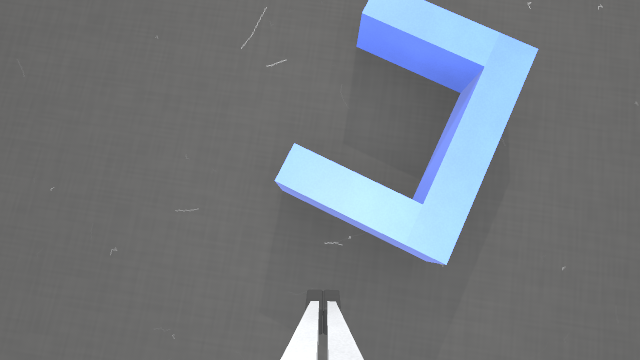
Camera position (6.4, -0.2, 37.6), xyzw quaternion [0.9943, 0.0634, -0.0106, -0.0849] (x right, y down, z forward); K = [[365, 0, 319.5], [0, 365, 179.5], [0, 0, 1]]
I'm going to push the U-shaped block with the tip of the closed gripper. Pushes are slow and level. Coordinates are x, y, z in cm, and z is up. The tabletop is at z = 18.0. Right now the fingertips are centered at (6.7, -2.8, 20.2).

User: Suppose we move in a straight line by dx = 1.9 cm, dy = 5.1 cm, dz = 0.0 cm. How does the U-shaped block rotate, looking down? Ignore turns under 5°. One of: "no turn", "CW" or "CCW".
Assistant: no turn
